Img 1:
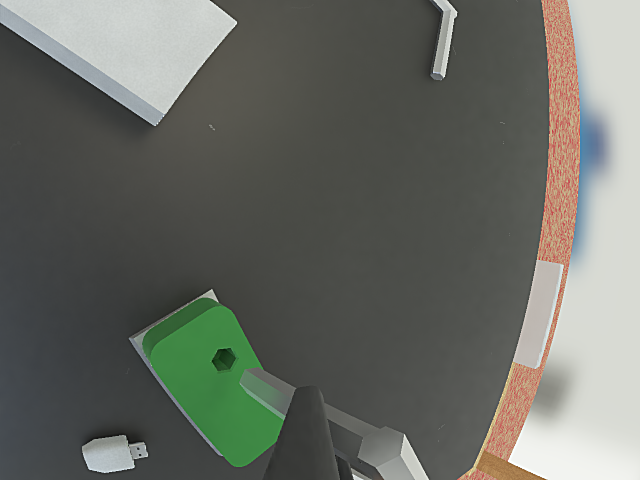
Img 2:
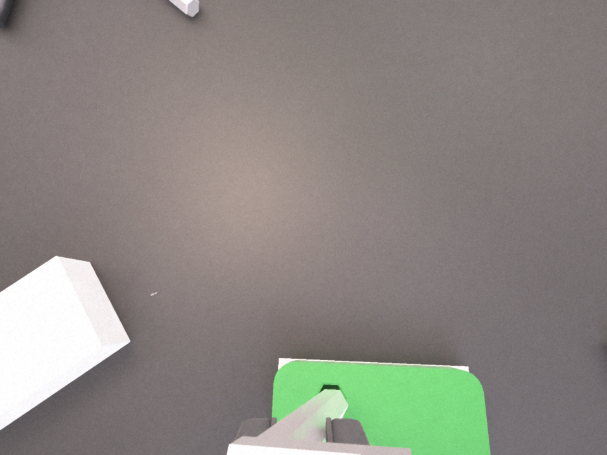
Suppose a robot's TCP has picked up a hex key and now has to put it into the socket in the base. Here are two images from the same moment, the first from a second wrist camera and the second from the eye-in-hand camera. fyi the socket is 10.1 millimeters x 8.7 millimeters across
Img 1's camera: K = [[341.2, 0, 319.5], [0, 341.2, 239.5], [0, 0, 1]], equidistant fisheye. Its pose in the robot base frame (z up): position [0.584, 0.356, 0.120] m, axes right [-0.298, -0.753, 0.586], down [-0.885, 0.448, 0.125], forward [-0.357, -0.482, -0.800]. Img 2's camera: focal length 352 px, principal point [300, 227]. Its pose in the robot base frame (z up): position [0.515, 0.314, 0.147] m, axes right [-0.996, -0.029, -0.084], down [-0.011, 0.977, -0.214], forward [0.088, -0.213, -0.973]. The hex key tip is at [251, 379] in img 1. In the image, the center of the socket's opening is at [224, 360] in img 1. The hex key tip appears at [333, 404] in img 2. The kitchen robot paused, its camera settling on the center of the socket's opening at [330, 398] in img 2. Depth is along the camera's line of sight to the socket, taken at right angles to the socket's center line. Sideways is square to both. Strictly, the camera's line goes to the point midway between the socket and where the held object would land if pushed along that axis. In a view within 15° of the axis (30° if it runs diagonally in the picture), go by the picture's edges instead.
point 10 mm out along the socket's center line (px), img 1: [237, 371]
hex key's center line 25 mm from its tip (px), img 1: [291, 405]
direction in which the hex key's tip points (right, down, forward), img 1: [-0.59, 0.07, 0.81]
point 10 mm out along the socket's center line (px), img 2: [330, 403]
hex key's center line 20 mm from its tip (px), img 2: [319, 417]
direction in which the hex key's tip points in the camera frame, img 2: [0.25, 0.29, 0.92]
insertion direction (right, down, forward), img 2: [0.08, 0.30, 0.95]
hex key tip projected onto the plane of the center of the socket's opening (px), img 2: [332, 395]
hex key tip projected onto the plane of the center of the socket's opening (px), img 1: [228, 359]
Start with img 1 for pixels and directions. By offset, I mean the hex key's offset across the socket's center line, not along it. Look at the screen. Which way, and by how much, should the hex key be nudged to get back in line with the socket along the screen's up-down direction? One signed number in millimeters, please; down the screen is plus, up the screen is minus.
+0.9 mm
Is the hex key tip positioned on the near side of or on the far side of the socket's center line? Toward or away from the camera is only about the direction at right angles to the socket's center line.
far side
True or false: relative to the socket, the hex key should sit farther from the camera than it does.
False
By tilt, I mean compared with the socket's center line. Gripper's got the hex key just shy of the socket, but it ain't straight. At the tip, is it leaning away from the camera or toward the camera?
Away
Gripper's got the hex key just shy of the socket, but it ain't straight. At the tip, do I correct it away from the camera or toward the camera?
Toward
